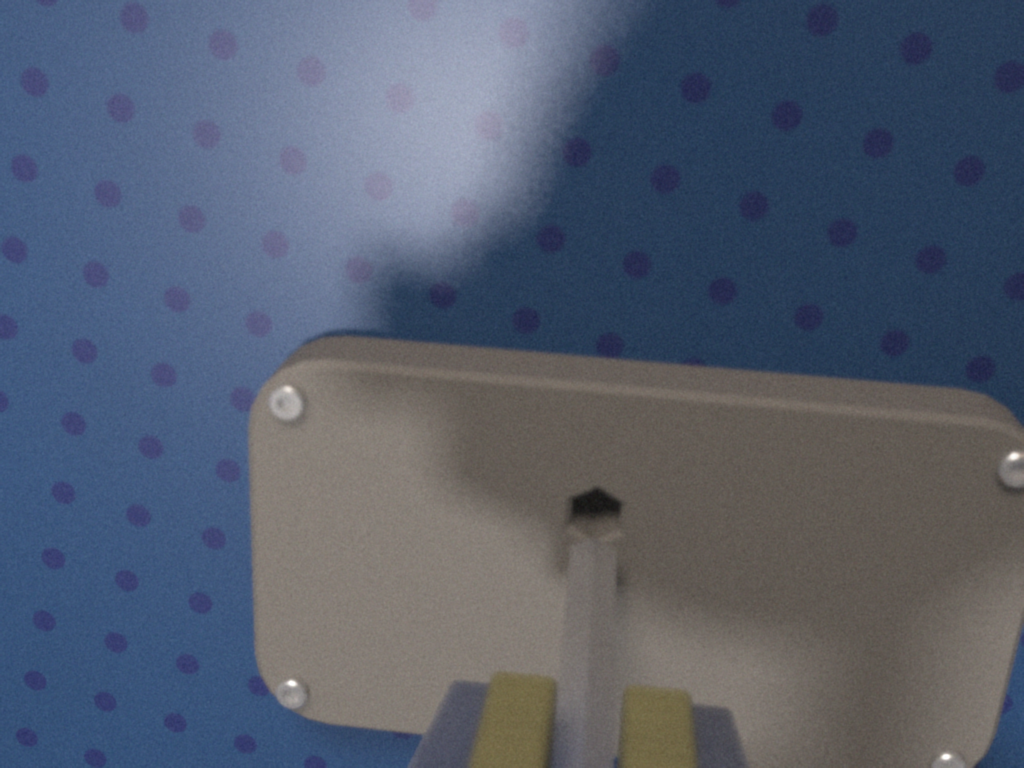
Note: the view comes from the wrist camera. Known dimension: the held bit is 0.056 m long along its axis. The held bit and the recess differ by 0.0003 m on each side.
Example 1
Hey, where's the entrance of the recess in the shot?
(595, 517)

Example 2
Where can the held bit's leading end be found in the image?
(592, 558)

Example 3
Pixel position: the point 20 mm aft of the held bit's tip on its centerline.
(587, 651)

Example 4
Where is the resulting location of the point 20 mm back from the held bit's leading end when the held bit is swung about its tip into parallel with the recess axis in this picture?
(584, 651)

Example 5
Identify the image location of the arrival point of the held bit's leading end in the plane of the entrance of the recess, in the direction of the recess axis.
(593, 544)

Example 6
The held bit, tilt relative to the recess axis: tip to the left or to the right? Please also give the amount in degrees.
left, 1°

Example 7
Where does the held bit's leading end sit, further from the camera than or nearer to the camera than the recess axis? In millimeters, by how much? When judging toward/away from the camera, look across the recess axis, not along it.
further, 4 mm

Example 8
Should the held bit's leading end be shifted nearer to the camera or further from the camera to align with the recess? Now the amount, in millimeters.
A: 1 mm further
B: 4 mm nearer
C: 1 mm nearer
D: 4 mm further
B
